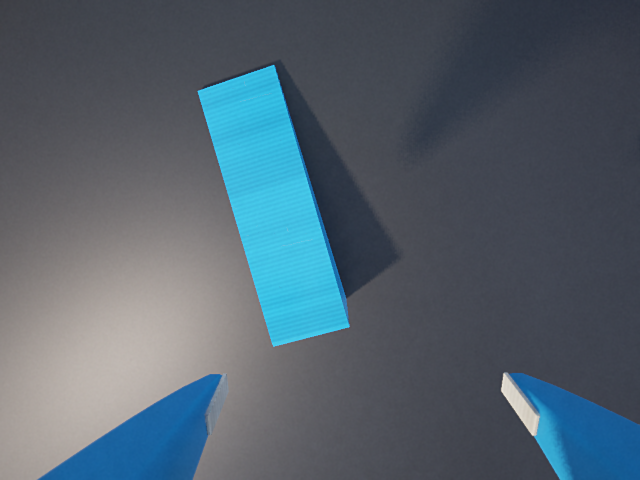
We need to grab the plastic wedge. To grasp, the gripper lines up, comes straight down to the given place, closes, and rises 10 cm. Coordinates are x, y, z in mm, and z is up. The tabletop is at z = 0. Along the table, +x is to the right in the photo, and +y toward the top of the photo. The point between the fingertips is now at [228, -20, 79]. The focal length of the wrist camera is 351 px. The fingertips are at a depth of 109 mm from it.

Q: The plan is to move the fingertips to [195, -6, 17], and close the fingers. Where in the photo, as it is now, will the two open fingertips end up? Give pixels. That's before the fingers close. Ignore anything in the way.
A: [193, 269] and [371, 267]

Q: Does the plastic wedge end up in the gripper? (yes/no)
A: yes
